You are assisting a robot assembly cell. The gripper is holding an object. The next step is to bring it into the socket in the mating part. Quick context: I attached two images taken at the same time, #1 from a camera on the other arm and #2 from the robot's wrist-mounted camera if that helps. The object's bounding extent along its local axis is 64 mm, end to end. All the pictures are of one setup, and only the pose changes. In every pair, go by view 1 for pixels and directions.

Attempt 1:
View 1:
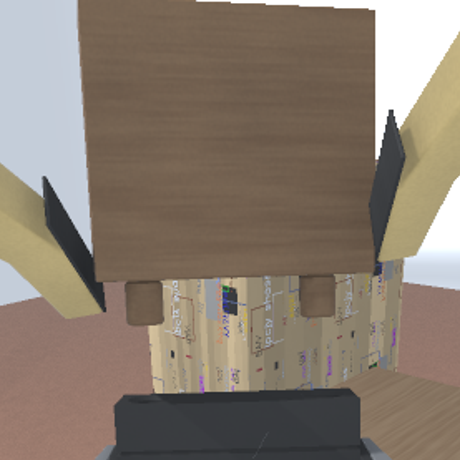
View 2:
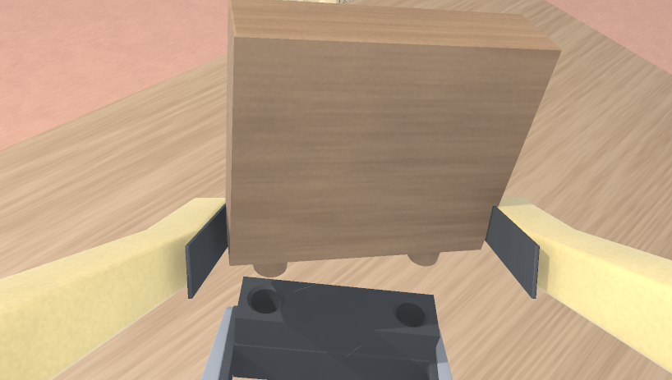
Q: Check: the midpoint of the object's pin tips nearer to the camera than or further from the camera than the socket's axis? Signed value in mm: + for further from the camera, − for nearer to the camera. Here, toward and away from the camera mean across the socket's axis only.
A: 0.0
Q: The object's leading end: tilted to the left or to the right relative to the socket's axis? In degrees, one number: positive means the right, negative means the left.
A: 0
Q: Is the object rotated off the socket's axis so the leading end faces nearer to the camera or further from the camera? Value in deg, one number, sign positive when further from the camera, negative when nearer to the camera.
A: 0
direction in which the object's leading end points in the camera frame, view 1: [0.03, 0.98, 0.17]

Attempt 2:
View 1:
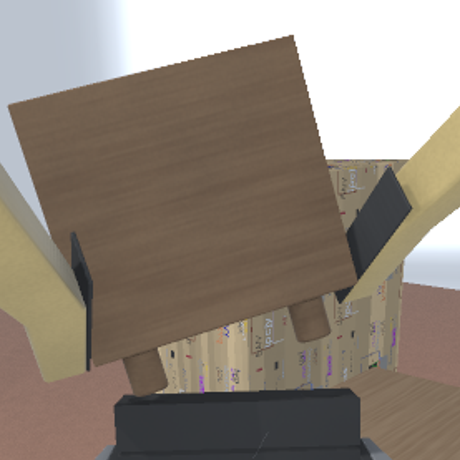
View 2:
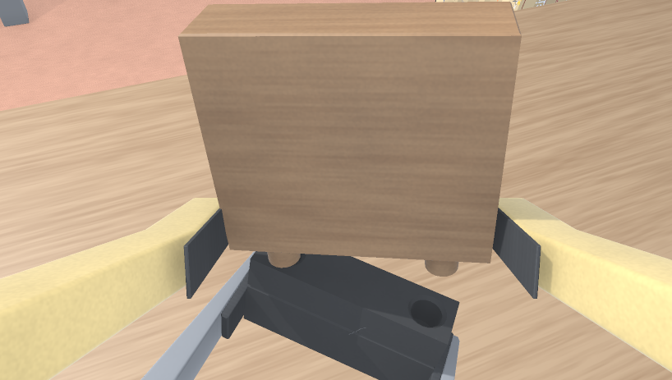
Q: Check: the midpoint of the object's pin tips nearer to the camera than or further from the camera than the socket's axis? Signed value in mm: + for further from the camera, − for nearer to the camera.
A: 0.0
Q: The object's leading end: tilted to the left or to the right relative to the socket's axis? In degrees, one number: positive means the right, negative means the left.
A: 15
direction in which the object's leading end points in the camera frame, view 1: [0.29, 0.94, 0.17]

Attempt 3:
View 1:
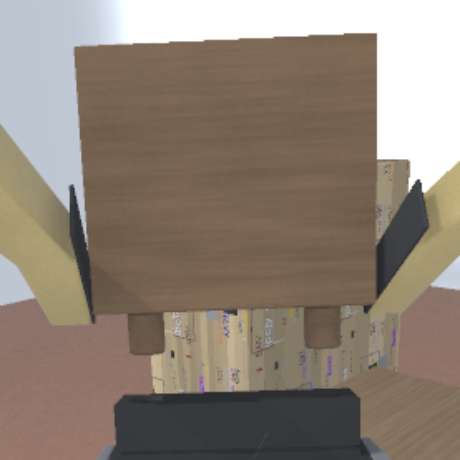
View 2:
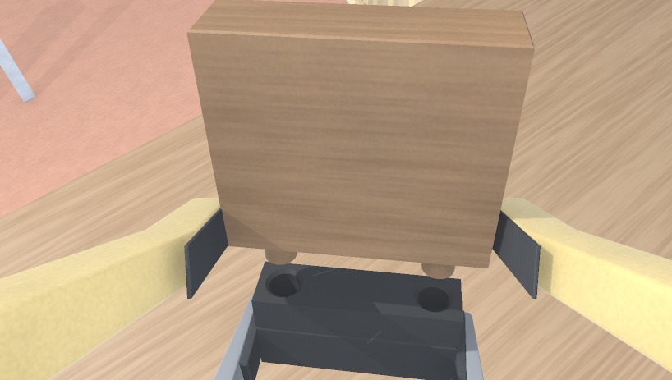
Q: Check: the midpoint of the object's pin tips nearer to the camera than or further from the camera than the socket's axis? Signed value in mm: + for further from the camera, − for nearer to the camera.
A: 0.0
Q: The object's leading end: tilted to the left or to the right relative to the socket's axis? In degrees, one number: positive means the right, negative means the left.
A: 0
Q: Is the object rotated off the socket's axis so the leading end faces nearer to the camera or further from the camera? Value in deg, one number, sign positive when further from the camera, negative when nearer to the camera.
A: 0
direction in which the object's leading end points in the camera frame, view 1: [0.04, 0.98, 0.17]

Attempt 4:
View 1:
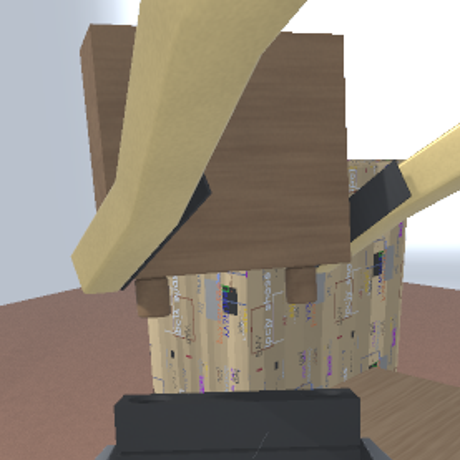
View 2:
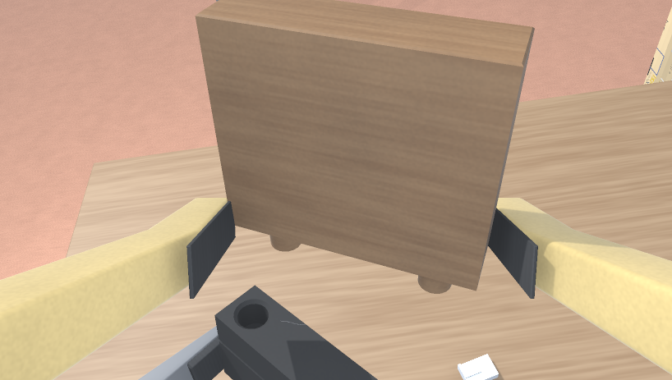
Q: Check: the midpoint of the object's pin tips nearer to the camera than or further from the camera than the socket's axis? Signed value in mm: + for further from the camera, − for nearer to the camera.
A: 19.8
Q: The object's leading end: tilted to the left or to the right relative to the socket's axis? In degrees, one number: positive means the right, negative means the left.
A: 2
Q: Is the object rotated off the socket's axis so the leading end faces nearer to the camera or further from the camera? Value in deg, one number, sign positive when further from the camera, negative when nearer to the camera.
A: 1
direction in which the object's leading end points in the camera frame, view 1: [0.07, 0.98, 0.19]

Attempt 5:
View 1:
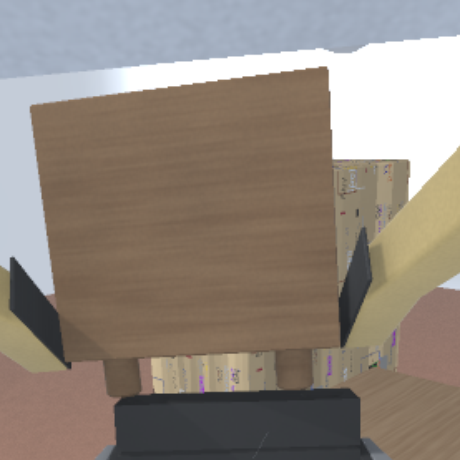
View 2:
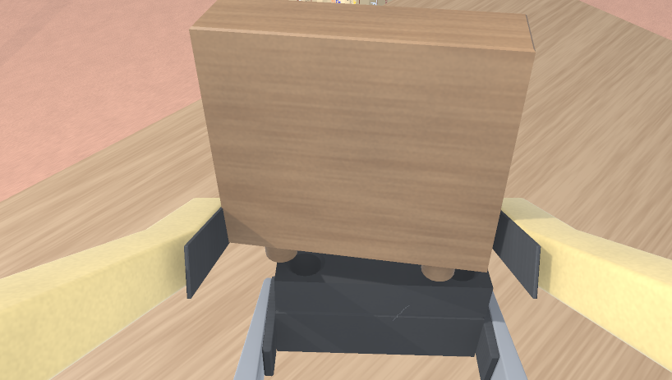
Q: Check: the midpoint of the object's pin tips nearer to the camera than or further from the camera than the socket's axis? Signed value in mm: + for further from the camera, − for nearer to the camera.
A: -1.0
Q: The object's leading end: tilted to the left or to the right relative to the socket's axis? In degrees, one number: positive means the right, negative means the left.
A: 3
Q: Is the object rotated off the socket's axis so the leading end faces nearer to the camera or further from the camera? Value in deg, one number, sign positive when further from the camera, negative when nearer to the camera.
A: 3
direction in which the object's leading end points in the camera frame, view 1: [0.08, 0.97, 0.22]
